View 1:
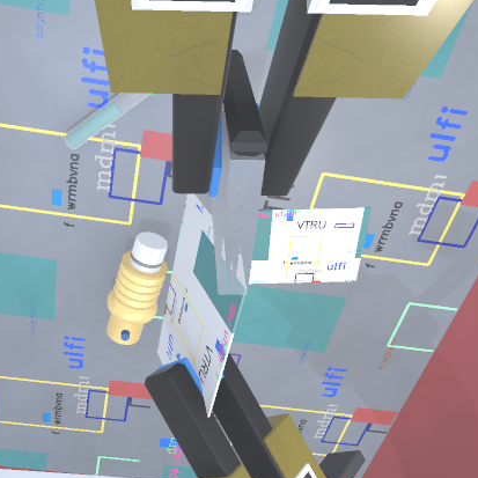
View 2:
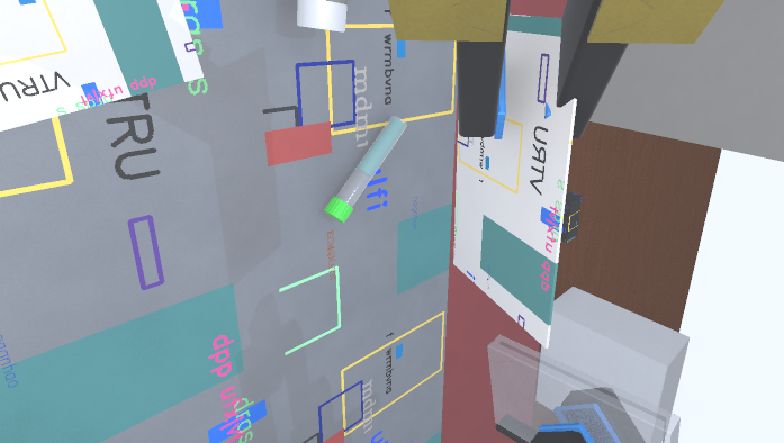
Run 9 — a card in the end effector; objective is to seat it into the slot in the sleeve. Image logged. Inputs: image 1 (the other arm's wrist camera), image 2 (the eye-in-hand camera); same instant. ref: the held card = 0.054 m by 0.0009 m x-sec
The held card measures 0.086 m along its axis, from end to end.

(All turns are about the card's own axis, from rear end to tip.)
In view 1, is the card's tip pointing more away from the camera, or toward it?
Toward
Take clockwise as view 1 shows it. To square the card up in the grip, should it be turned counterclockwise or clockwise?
Counterclockwise
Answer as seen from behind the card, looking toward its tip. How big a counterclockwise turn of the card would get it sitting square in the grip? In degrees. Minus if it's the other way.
-29.9
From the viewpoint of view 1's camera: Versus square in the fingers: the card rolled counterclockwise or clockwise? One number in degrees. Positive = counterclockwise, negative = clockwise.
-29.9
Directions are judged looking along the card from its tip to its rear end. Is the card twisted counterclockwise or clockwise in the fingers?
Clockwise
